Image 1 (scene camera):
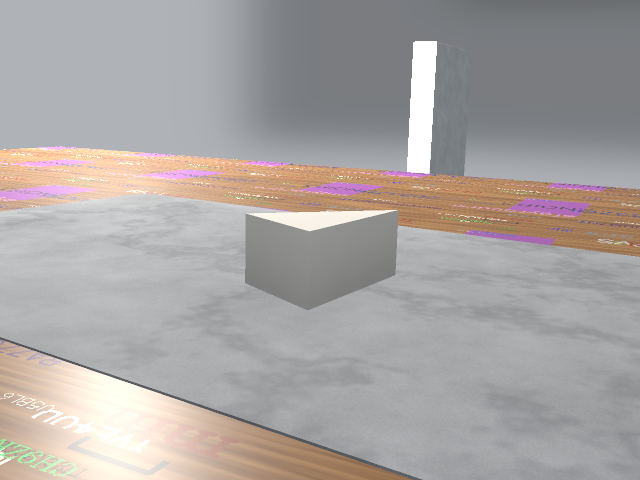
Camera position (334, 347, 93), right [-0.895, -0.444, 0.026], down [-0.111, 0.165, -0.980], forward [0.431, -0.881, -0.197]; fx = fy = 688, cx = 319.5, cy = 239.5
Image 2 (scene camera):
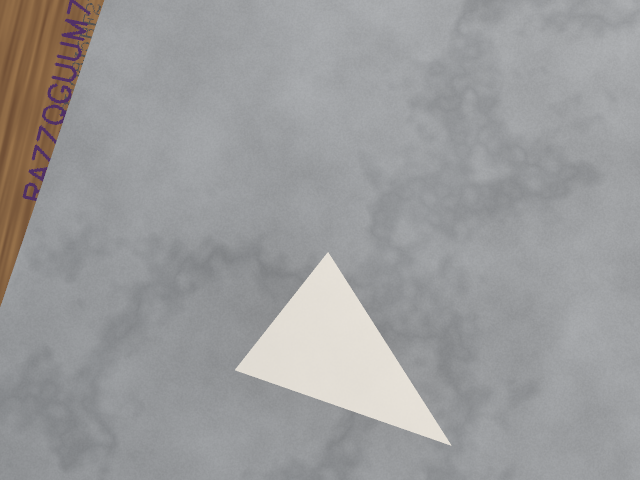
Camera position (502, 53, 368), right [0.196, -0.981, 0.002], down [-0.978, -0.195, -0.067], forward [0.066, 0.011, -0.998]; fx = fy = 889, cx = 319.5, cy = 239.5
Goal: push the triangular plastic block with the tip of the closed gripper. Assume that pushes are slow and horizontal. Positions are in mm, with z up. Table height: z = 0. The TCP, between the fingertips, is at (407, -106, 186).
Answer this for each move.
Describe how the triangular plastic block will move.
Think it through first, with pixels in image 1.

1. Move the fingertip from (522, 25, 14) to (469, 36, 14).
Center of mass: (319, 253)
Path: (270, 246) to (348, 261)
Looking along the push, its line passes 9 mm left of the center of mass.
Pushing on the left turns it clockwise.
Answer: It slides, and turns clockwise by about 40° (seen from above).
